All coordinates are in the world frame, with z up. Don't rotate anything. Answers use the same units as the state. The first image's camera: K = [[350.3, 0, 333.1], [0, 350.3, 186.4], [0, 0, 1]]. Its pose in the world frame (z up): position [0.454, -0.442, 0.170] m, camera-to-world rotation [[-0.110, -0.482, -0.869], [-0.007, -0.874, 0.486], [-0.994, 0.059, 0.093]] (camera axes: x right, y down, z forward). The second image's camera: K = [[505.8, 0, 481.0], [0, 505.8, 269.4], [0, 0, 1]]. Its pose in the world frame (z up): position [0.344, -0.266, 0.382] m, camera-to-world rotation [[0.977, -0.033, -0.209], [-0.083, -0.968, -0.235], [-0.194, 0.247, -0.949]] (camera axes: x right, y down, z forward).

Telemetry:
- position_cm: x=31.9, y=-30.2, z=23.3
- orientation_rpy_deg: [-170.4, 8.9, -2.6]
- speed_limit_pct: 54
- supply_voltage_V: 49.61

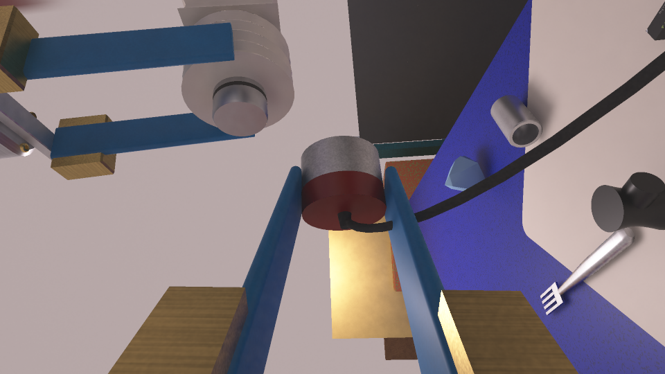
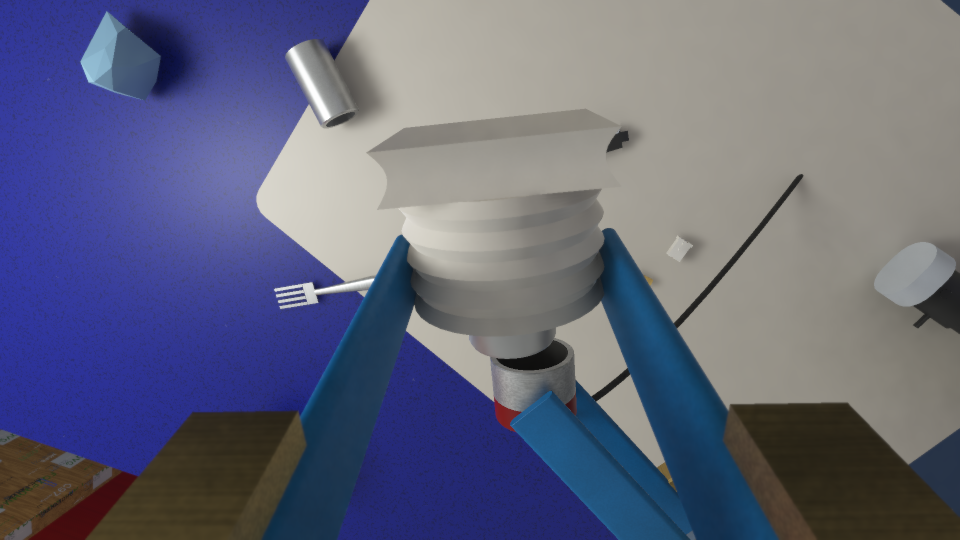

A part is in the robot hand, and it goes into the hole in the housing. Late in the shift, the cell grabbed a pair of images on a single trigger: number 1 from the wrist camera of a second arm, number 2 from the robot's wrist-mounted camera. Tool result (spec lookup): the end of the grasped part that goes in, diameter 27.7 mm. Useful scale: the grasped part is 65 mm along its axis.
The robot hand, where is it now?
x=31.9, y=-30.2, z=23.3
